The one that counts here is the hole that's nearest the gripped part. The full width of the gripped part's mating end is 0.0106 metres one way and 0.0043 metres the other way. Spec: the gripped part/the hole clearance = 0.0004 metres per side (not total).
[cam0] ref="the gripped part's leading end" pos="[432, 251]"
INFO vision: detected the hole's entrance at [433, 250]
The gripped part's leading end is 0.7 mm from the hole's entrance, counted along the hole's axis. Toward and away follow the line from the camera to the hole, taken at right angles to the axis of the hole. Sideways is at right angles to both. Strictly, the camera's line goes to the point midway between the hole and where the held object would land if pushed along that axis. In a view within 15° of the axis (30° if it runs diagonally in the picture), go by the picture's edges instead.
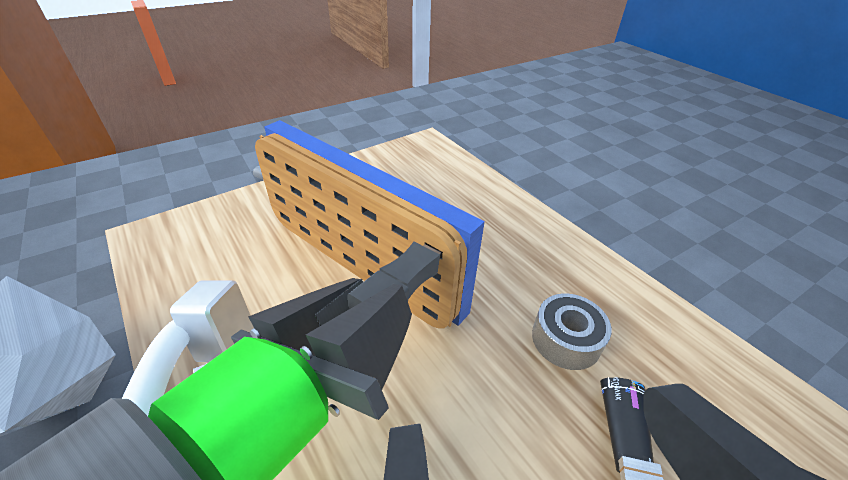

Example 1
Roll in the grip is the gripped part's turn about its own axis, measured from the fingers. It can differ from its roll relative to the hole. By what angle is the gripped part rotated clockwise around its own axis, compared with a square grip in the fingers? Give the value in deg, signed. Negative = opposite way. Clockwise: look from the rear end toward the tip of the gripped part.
25

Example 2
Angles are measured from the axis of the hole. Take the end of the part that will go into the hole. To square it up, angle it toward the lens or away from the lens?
Toward the lens

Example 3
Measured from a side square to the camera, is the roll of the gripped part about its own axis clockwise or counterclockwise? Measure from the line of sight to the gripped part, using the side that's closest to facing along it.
Counterclockwise
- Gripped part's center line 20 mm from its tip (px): [410, 270]
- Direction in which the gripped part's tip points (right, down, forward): [0.58, -0.47, 0.67]
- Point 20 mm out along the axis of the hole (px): [409, 271]
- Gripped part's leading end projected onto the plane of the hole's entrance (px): [433, 250]
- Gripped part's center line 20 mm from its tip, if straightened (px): [408, 272]
